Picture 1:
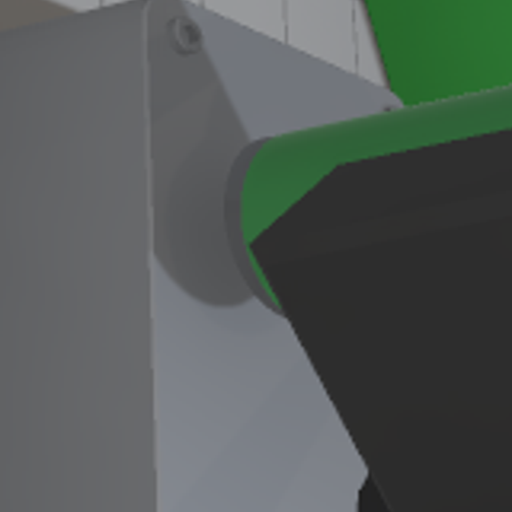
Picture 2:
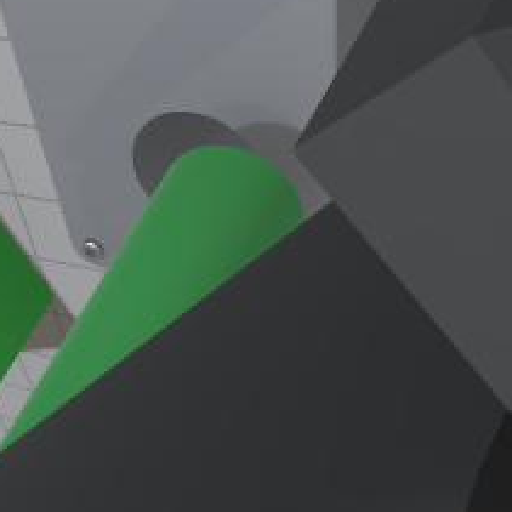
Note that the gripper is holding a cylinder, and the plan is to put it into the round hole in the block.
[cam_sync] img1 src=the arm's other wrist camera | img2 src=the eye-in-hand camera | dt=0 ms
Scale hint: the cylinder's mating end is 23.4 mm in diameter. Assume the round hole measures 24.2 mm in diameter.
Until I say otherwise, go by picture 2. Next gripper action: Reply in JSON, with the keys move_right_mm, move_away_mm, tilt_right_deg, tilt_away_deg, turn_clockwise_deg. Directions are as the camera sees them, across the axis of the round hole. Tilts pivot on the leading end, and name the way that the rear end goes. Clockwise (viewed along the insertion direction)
{"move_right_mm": -7.5, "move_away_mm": 9.4, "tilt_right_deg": 0, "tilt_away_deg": 3, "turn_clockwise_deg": 0}
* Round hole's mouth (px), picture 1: (290, 228)
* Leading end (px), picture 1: (311, 228)
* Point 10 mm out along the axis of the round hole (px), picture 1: (365, 210)
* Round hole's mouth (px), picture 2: (197, 175)
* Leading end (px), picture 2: (231, 211)
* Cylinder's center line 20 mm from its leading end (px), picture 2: (174, 308)
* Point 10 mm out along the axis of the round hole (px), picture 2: (170, 221)
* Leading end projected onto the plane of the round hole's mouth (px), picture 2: (260, 162)
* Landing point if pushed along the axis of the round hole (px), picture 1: (230, 247)
